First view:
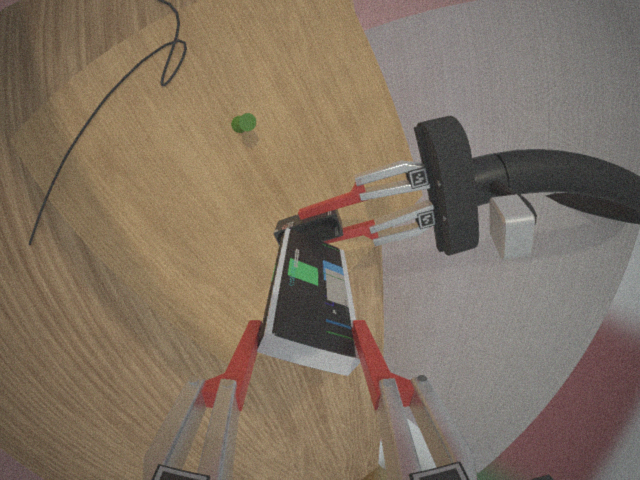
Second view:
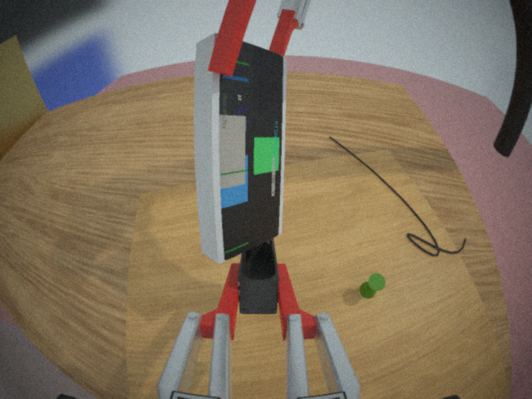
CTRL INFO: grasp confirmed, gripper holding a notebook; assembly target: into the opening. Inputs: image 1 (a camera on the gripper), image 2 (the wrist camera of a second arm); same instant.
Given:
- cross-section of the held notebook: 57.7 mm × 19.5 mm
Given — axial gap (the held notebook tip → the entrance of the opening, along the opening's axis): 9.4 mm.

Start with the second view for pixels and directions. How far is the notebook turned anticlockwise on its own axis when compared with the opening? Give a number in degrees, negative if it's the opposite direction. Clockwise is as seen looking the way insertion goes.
-43.9

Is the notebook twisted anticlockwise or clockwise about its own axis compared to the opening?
clockwise

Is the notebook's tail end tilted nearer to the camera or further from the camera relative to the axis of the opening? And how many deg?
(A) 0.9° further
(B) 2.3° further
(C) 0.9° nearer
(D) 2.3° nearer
D

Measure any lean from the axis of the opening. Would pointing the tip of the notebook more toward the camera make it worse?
No

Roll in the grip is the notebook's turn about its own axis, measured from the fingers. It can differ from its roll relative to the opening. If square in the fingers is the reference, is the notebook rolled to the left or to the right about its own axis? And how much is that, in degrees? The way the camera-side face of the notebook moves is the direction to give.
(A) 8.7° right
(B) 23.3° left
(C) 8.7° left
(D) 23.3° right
B
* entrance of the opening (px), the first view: x=308, y=234
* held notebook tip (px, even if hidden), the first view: x=311, y=246
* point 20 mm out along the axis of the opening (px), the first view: x=306, y=244
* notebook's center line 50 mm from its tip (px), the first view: x=310, y=279
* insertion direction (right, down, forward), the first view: [0.02, -0.48, 0.88]
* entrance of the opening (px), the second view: x=258, y=254
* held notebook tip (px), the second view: x=245, y=242
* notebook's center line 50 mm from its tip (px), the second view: x=244, y=168
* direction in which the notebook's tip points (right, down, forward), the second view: [-0.02, 0.96, 0.29]
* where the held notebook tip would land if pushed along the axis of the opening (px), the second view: x=245, y=255
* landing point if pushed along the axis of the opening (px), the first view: x=311, y=242
